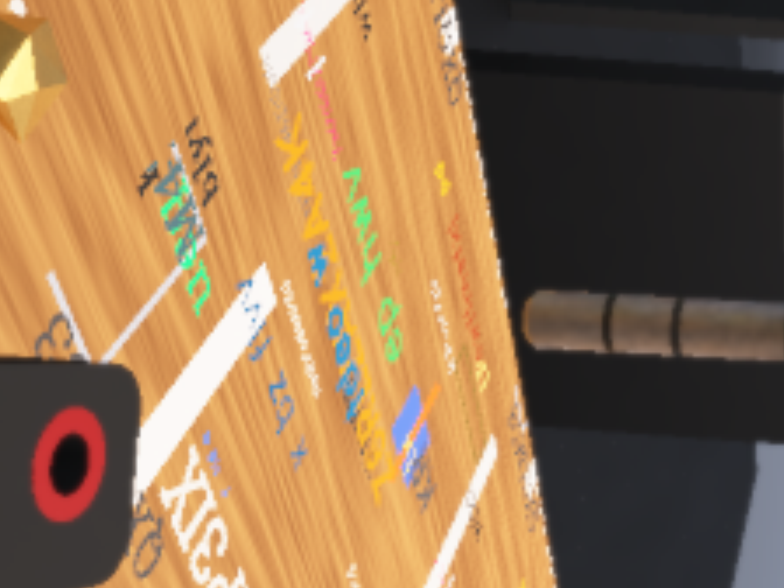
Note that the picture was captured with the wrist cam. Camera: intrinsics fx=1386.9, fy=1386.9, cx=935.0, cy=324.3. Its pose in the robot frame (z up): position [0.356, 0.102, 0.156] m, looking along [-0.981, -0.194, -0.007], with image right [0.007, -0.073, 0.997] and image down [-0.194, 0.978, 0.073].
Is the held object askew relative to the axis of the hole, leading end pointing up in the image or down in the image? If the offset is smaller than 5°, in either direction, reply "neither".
neither

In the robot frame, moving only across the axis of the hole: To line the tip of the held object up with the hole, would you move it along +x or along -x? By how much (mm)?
+x, 4.6 mm

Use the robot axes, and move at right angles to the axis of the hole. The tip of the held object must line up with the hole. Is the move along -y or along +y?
+y

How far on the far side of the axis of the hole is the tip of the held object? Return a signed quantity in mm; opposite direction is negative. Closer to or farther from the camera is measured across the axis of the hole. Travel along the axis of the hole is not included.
6.9

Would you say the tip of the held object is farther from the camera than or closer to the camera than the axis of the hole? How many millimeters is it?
farther, 6.9 mm

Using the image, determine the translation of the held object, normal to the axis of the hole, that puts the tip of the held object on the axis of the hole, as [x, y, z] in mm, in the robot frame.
[4.6, 20.0, 0.0]

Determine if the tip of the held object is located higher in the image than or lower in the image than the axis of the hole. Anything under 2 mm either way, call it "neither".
higher
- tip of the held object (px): (529, 318)
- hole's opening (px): (69, 464)
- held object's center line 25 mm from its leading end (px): (753, 330)
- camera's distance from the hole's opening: 17.3 cm
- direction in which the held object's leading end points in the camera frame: [-1.00, -0.05, 0.03]
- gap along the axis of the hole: 44.7 mm
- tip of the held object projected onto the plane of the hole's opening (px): (129, 289)
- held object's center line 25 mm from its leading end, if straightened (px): (753, 335)
